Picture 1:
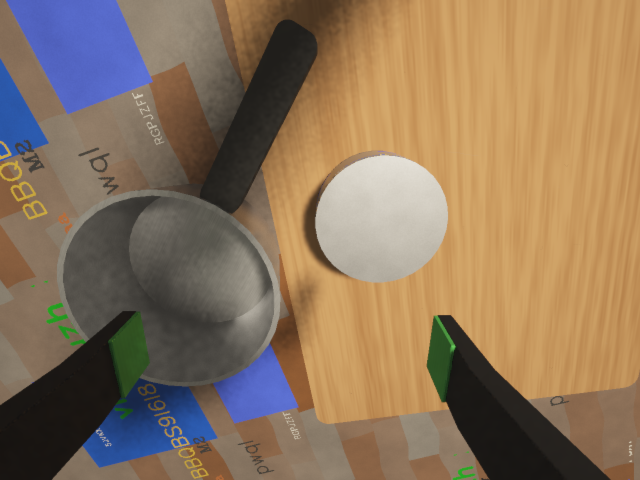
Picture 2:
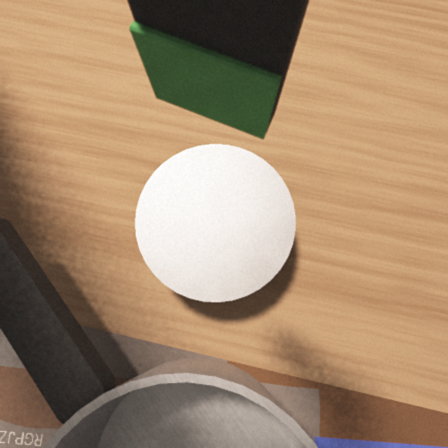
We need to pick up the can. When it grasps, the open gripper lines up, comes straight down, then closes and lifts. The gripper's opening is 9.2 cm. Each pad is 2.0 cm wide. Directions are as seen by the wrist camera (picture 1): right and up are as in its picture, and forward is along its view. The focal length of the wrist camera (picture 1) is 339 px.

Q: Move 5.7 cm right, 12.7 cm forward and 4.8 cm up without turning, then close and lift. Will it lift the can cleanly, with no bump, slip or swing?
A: No

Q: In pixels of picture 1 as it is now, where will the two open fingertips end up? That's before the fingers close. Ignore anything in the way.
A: (320, 215) and (452, 217)

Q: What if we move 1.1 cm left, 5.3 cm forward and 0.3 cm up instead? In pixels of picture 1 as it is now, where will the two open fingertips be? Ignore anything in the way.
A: (179, 298) and (370, 301)

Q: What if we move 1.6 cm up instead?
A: (145, 287) and (429, 291)

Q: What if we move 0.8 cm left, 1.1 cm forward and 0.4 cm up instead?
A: (140, 317) and (398, 321)

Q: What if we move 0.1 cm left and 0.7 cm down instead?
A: (142, 360) and (426, 364)

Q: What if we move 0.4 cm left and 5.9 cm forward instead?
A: (198, 303) and (383, 306)

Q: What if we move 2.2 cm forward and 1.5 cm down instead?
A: (174, 360) and (411, 363)

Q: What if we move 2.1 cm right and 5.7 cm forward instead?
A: (247, 304) and (434, 306)
